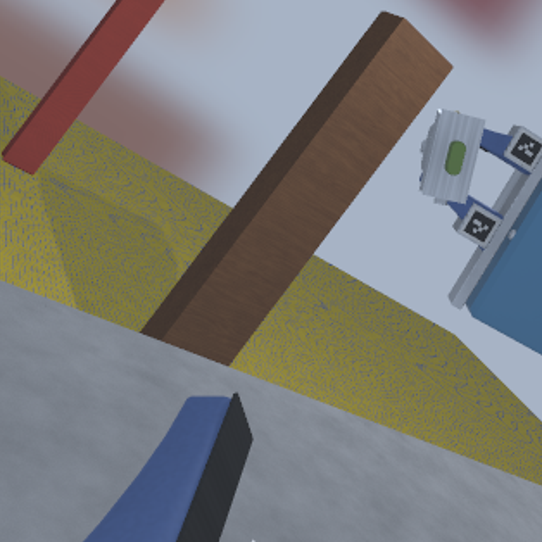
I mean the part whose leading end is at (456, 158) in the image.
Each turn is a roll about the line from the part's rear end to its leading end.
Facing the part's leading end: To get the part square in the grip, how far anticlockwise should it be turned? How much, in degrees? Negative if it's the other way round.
-18

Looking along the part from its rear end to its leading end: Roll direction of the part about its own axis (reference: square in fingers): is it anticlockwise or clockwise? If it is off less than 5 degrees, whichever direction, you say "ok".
Clockwise

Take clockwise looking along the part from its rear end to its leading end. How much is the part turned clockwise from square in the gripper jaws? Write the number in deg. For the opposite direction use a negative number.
18

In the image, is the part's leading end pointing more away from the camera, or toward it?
Toward
